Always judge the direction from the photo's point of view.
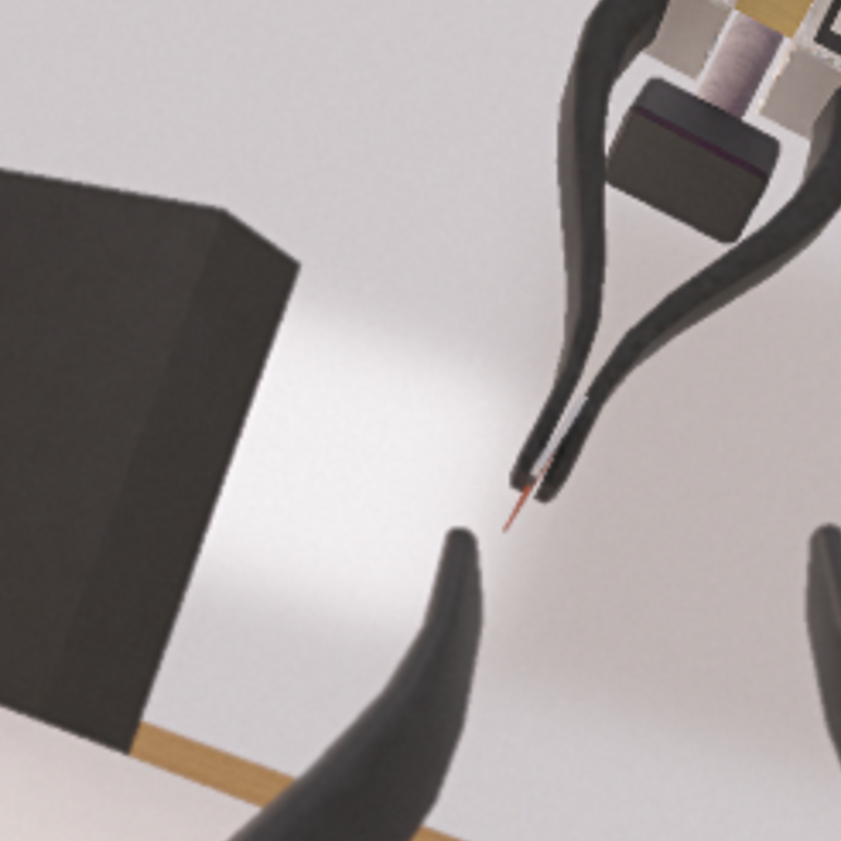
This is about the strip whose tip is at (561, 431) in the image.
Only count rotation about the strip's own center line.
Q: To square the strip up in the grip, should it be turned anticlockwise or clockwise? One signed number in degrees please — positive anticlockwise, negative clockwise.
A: 5
